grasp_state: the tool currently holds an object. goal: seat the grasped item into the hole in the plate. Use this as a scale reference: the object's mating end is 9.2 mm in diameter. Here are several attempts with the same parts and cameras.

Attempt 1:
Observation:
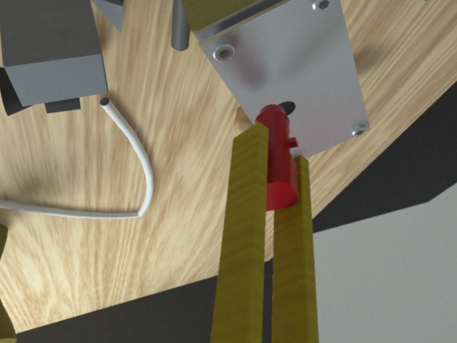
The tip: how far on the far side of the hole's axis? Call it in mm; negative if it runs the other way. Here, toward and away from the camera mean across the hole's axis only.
-12.0

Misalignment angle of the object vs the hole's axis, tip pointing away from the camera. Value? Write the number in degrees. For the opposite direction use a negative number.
+15

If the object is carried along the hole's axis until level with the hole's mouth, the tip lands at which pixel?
(265, 97)

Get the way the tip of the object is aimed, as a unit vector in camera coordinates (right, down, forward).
[0.05, -0.70, 0.72]

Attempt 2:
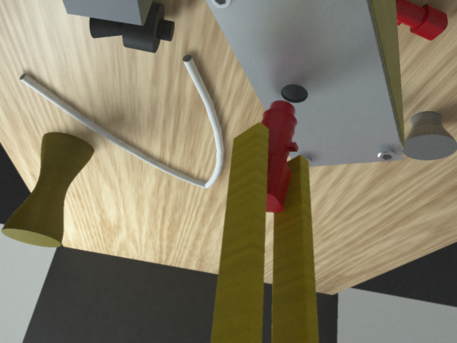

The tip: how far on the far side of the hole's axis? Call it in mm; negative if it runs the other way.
+3.3

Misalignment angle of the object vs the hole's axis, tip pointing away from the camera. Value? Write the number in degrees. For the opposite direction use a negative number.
-4

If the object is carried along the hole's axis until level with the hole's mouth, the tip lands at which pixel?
(284, 98)

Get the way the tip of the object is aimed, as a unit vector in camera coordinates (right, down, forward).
[0.25, -0.80, 0.55]

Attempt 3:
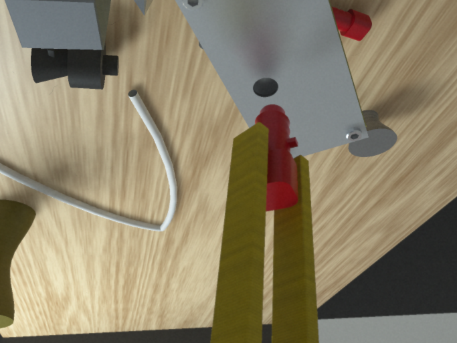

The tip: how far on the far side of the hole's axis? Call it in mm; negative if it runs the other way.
+1.8

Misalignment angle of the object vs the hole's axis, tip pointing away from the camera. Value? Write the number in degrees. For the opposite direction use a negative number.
+2

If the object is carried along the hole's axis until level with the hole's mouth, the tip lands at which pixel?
(269, 90)

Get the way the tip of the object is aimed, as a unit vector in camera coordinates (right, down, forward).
[0.05, -0.70, 0.72]

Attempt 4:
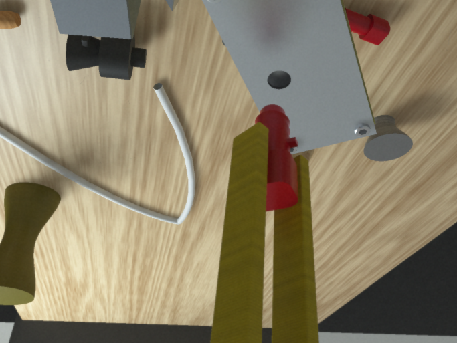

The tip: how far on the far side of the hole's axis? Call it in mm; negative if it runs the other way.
-3.3

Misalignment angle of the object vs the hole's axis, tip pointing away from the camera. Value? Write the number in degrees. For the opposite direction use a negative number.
0

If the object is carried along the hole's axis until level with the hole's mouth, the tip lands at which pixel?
(271, 73)

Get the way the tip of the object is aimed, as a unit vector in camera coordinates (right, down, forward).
[0.05, -0.70, 0.72]

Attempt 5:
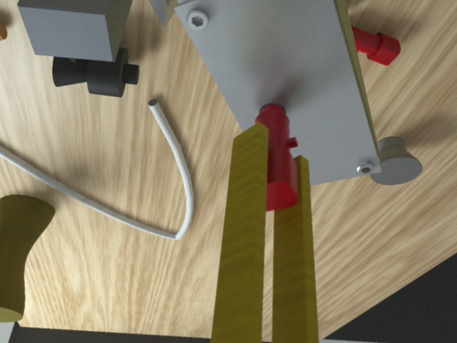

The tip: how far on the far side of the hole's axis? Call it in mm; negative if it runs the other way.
0.0

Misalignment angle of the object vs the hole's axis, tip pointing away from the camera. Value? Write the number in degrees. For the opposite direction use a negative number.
0

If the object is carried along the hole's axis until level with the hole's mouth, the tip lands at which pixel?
(272, 113)

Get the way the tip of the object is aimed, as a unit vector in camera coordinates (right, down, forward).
[0.05, -0.70, 0.72]

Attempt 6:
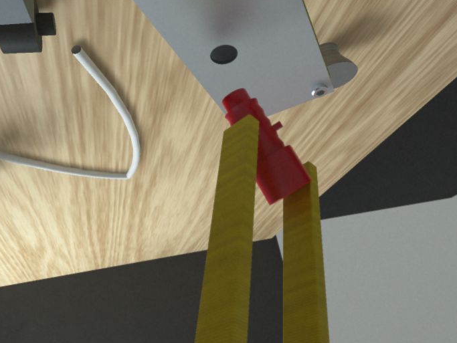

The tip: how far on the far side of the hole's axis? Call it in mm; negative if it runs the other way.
+3.8

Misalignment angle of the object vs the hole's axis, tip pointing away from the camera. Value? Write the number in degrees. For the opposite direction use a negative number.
-20

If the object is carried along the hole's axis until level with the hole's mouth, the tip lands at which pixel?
(226, 61)

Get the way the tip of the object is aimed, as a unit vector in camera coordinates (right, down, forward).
[-0.50, -0.84, 0.21]

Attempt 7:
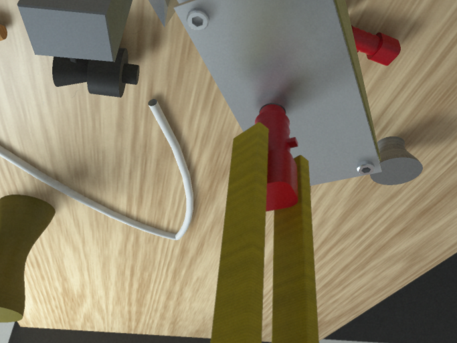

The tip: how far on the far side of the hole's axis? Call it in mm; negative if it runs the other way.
0.0

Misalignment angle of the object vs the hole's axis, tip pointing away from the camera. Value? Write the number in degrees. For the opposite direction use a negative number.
0

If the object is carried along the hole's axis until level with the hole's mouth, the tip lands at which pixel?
(272, 113)

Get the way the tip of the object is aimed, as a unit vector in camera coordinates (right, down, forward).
[0.05, -0.70, 0.72]

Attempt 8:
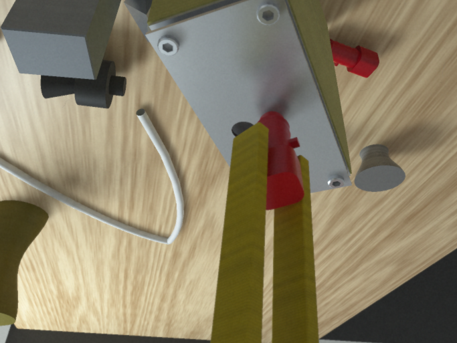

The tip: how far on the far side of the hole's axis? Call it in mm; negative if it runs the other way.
-6.6

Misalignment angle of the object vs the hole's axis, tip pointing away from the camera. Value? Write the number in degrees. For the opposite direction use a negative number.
+10

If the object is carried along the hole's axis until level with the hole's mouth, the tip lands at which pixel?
(271, 119)

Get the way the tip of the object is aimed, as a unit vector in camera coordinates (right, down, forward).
[0.00, -0.57, 0.82]
